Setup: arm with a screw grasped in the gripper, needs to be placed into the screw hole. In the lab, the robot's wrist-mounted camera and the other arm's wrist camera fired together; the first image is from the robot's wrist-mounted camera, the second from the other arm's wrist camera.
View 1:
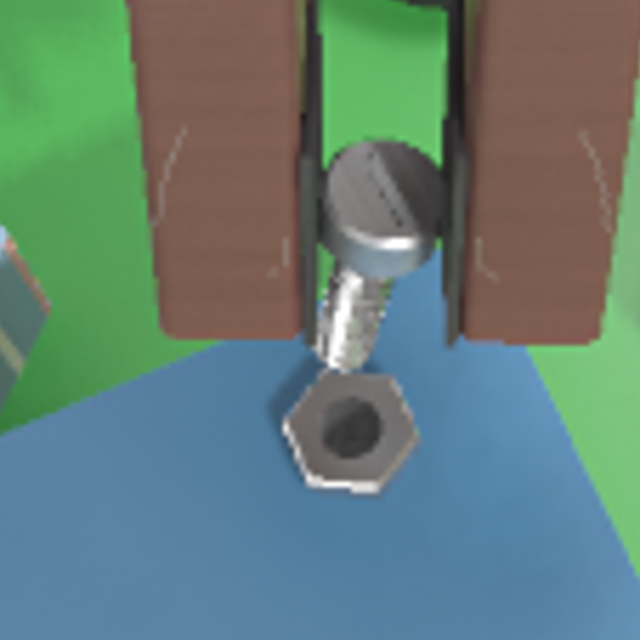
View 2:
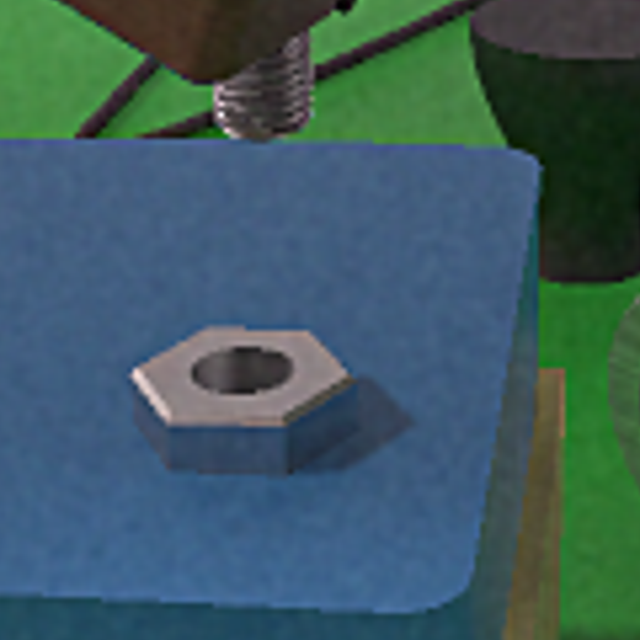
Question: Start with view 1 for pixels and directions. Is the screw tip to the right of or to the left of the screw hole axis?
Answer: right
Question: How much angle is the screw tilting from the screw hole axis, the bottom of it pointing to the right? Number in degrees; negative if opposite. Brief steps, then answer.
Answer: Bottom at (342, 344)
20 mm back along its center line: (380, 214)
If it were straight, that would be at (321, 252)
The difference has a component of 65.7 px to the right
At about 13.79 px/mm, that's 65.7 / 13.79 = 4.8 mm
Its upper end leans asin(4.8 / 20) = 14° that way, so its bottom points to the left
Answer: -14
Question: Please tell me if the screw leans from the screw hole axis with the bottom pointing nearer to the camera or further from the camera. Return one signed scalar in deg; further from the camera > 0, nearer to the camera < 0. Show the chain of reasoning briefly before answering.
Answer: Bottom at (342, 344)
20 mm back along its center line: (380, 214)
If it were straight, that would be at (321, 252)
The difference has a component of 27.4 px further from the camera
At about 12.71 px/mm, that's 27.4 / 12.71 = 2.2 mm
Its upper end leans asin(2.2 / 20) = 6° that way, so its bottom points nearer to the camera
Answer: -6
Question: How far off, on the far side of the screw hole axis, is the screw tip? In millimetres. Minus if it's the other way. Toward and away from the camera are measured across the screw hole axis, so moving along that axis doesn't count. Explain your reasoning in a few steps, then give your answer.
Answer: View 1: bottom at (342, 344), screw hole at (350, 427)
View 2: bottom at (263, 117), screw hole at (242, 370)
Let g be the gap along the axis, d the offset away from view 1's camera, and s the offset to the right in view 1
s ≈ 1.0 mm
In view 1 it looks 6.8 mm out along the axis: 0.3 g + 0.95 d - 0.01 s = 6.8
In view 2 it looks 12.8 mm out along the axis: 0.89 g - 0.17 d - 0.42 s = 12.8
Solving: g = 15.3 mm, d = 2.3 mm
Answer: +2.3
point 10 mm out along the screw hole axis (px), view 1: (342, 393)
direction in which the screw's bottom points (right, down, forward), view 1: [-0.14, 0.45, 0.88]
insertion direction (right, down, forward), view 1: [0.07, 0.31, 0.95]
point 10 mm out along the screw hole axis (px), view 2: (233, 201)
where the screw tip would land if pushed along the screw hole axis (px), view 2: (276, 383)
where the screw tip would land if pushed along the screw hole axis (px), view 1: (355, 401)
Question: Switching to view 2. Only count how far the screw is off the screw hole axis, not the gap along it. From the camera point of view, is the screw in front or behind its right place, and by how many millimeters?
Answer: In front, 1.8 mm
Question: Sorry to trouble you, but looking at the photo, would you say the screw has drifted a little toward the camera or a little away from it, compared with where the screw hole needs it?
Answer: toward
